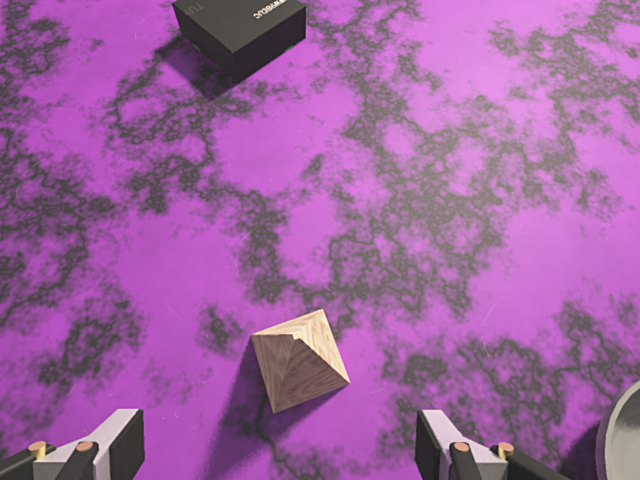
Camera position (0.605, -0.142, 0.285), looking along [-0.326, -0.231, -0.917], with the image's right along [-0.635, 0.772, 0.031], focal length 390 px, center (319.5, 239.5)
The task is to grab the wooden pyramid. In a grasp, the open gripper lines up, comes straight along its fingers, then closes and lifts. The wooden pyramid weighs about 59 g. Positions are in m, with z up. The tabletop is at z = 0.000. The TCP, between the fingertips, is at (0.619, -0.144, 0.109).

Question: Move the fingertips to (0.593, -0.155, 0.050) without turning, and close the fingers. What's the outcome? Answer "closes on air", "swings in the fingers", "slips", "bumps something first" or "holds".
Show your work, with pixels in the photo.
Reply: Open fingertips: (206, 374) and (397, 375)
Their height above the table: 0.050 m
Way in: clear.
The fingers overlap it by 0.012 m from their tips.
Width at the pads: 0.025 m
Once gripped, the pads press on it about 25° from head-on.
Weight: about 59 g
Center of mass: (298, 354)
The pads can hold that.
Answer: holds
